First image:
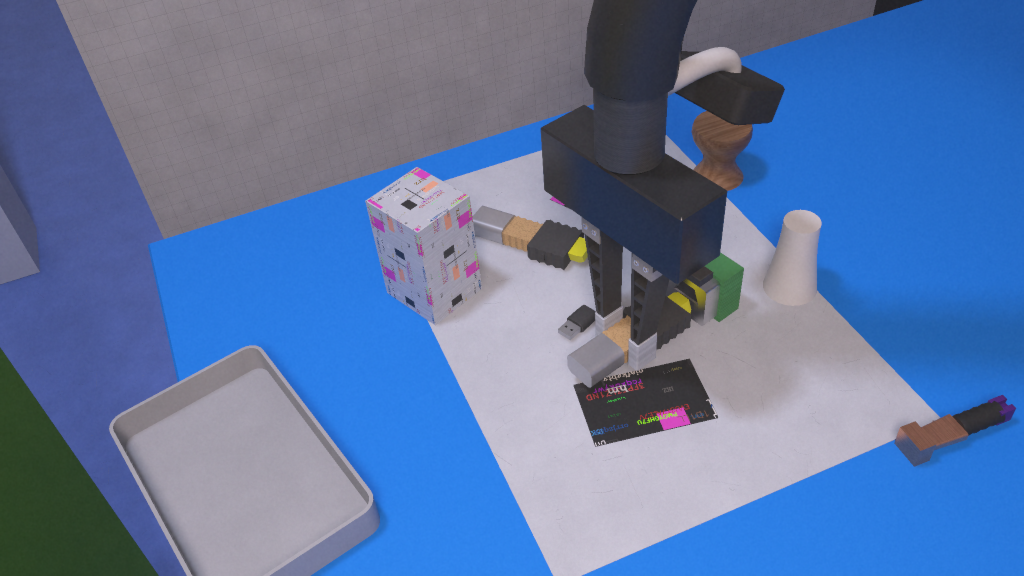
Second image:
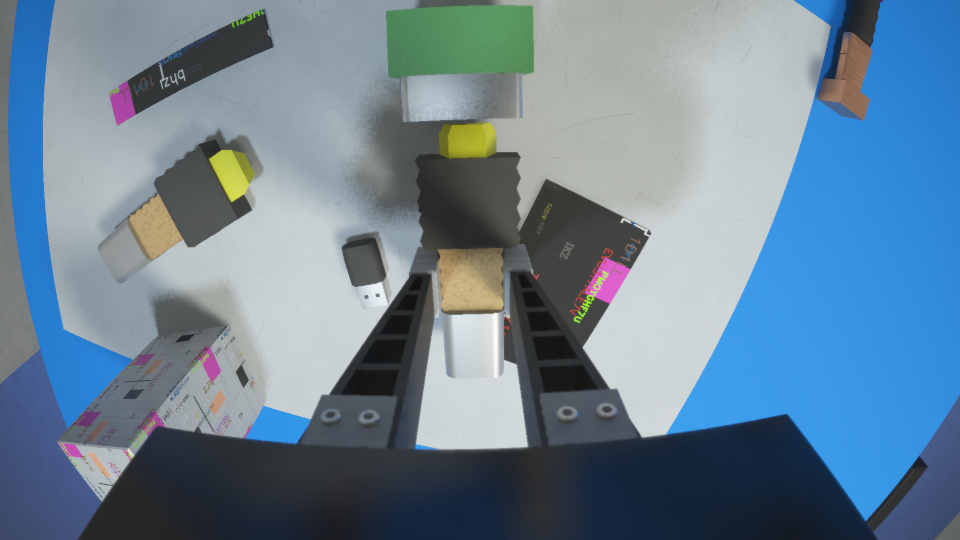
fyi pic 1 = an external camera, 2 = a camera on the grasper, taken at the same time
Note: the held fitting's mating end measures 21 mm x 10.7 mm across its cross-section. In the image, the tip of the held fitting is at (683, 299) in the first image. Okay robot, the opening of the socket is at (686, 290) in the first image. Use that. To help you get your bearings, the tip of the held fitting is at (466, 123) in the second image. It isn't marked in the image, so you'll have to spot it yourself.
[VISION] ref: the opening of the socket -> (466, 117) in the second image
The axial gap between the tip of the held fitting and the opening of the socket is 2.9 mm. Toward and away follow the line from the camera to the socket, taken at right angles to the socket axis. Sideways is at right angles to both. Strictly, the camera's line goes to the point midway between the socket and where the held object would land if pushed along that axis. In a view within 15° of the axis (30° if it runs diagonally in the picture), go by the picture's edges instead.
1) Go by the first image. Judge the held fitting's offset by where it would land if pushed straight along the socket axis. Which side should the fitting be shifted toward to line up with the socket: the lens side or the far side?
the lens side
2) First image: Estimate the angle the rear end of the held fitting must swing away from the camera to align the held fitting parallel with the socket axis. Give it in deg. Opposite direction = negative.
0
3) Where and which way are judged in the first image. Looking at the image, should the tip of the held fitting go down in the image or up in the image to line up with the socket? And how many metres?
up, 0.0041 m
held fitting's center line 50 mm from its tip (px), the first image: (633, 334)
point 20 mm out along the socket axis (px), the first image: (666, 304)
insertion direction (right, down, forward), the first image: [0.78, -0.47, 0.41]
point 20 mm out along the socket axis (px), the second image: (467, 174)
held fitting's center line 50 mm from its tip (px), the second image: (471, 256)
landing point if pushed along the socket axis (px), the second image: (466, 115)
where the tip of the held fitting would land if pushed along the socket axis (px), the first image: (686, 298)
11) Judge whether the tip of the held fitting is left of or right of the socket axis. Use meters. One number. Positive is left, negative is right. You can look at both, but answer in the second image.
-0.0002
